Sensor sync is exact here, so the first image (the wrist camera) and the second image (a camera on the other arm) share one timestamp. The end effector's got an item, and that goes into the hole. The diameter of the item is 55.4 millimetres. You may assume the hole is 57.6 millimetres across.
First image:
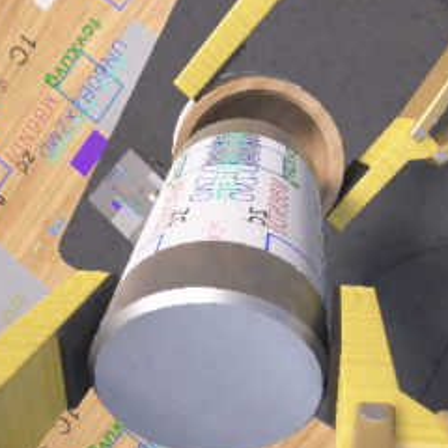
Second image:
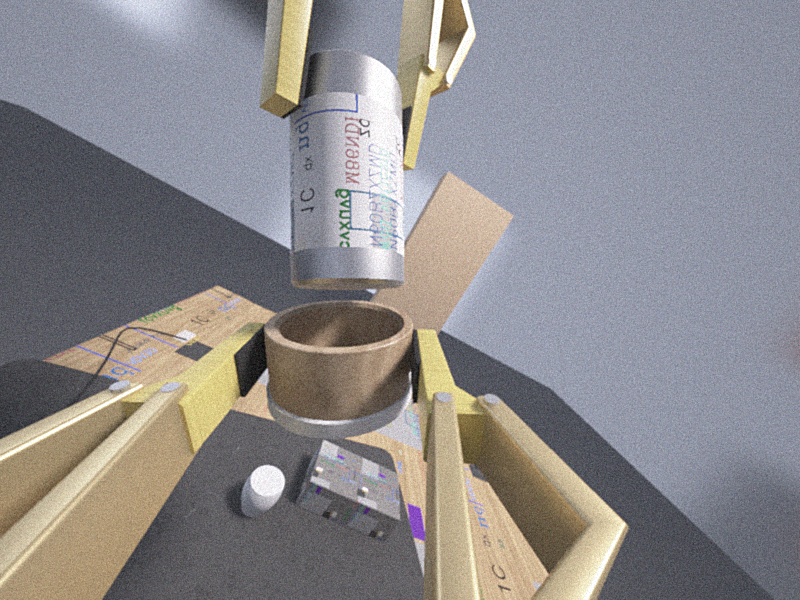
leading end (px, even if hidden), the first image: (246, 186)
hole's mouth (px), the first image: (261, 166)
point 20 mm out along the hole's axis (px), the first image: (267, 177)
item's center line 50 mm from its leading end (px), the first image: (233, 262)
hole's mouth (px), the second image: (342, 320)
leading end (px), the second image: (349, 287)
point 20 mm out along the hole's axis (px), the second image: (341, 280)
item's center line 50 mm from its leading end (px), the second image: (348, 188)
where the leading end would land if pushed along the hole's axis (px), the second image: (349, 314)
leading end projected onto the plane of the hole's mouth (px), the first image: (244, 177)

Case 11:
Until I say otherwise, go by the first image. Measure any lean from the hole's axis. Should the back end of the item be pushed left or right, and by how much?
Right, 10°

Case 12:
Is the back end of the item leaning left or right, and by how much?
Left, 10°

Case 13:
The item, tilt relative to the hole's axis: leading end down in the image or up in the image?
up

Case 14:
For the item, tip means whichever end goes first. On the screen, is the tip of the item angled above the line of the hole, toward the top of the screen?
Yes

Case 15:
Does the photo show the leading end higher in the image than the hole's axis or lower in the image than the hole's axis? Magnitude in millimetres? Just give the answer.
lower, 4.2 mm

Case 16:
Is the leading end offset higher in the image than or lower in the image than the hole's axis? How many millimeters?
lower, 4.2 mm

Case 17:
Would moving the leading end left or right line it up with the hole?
right

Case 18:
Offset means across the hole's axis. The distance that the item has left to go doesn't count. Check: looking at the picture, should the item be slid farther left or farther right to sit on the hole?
Farther right
